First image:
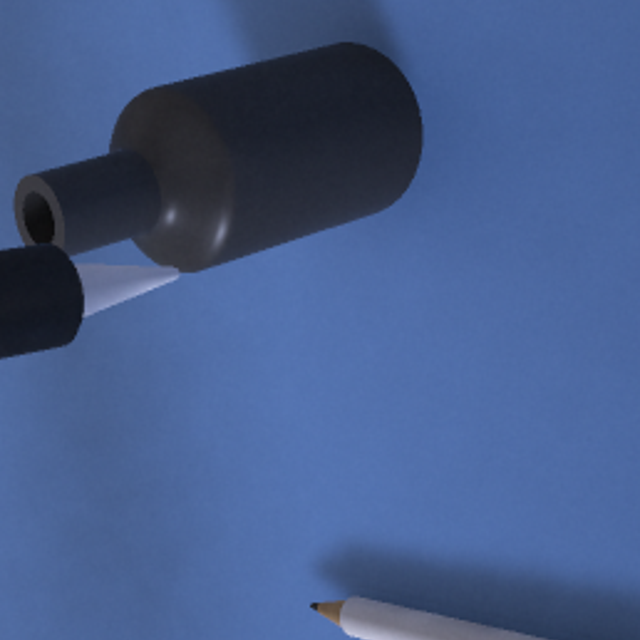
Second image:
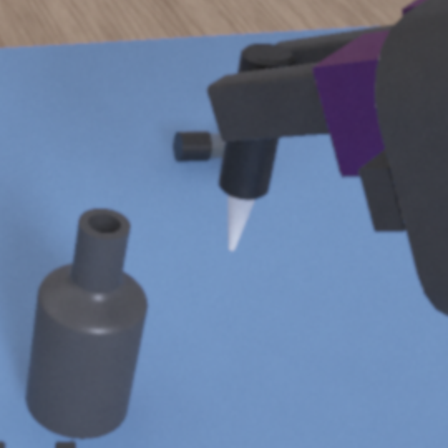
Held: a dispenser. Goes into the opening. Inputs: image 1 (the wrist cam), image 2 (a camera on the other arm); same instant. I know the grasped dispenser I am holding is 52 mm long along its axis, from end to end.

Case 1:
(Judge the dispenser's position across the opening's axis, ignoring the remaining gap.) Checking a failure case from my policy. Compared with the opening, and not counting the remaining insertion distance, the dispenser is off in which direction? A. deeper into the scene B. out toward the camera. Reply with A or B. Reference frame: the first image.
B
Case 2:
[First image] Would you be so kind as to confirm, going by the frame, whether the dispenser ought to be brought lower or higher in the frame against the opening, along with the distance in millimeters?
Higher, 12.2 mm
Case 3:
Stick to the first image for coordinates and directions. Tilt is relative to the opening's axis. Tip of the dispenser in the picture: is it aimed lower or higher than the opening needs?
lower
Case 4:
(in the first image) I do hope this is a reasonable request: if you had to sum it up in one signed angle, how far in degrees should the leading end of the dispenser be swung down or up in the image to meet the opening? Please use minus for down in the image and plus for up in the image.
+6.6°
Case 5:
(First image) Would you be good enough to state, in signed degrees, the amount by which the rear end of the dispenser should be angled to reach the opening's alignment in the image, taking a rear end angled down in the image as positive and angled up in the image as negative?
+6.6°
